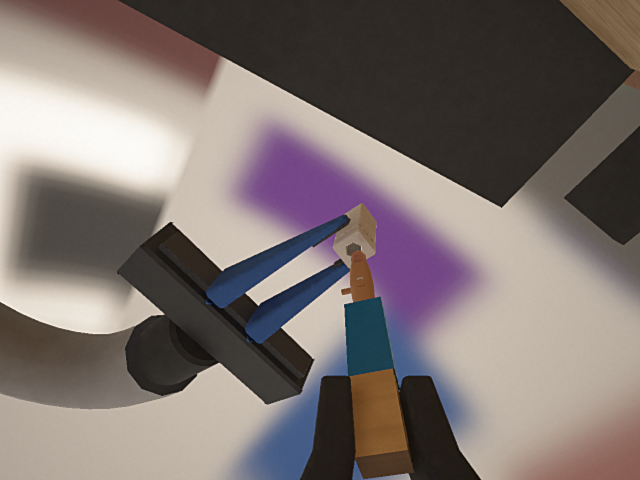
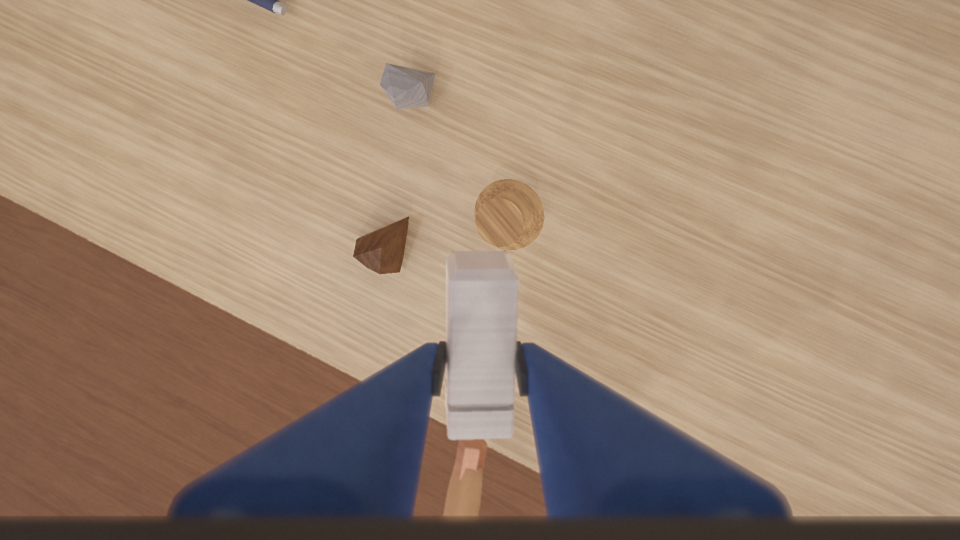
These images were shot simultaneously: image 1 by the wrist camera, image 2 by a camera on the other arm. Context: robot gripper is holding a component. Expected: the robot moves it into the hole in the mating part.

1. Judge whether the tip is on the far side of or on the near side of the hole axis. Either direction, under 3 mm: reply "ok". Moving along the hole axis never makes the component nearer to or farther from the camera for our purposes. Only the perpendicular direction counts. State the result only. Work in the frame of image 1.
ok

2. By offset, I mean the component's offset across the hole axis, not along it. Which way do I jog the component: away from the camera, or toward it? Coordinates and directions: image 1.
away

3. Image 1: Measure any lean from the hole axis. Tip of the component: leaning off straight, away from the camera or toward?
Toward

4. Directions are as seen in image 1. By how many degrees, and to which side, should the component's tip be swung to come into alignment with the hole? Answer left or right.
8 degrees, right

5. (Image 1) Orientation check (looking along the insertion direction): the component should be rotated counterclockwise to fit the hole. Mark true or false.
True

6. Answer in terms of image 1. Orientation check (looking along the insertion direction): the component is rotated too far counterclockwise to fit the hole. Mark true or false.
False
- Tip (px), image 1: [358, 256]
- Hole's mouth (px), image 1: [353, 250]
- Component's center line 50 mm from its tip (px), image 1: [369, 346]
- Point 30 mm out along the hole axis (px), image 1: [348, 289]
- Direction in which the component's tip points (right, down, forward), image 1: [0.02, -0.50, 0.87]
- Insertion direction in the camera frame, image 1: [0.15, -0.44, 0.89]
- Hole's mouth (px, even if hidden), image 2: [478, 420]
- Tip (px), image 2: [473, 441]
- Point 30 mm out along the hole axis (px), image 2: [476, 539]
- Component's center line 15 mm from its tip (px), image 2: [463, 497]
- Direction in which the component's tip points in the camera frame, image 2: [0.15, -0.91, -0.38]
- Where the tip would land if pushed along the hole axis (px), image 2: [473, 414]
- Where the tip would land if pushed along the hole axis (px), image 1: [359, 249]
